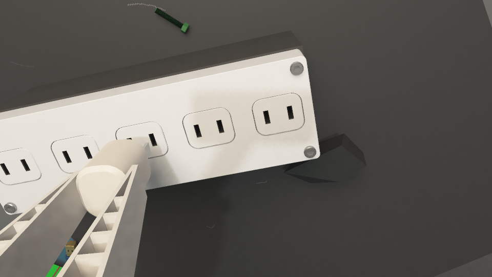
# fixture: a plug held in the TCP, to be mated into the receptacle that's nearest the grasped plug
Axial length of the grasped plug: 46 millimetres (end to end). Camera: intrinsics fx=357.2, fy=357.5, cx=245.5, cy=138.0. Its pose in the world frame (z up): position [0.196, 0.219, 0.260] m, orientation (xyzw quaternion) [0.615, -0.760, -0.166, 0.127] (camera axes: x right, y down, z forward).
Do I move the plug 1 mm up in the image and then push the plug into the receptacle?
Not yet. That move goes the wrong way. Twist the plug 5 deg counterclockwise, as seen from its back end. Move the plug 1 mm down in the image. Then slide it straight in.
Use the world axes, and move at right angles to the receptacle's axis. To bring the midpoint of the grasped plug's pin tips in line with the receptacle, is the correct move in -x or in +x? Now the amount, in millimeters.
1 mm -x
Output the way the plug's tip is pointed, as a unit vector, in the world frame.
[-0.02, 0.00, -1.00]
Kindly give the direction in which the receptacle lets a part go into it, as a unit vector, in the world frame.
[0.00, 0.00, -1.00]
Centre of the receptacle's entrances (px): (141, 142)
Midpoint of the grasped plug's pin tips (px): (136, 148)
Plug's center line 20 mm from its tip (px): (124, 166)
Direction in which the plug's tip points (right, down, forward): [0.02, -0.39, 0.92]
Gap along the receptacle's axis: 10 mm
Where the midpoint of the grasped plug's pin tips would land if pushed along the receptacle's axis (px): (142, 140)
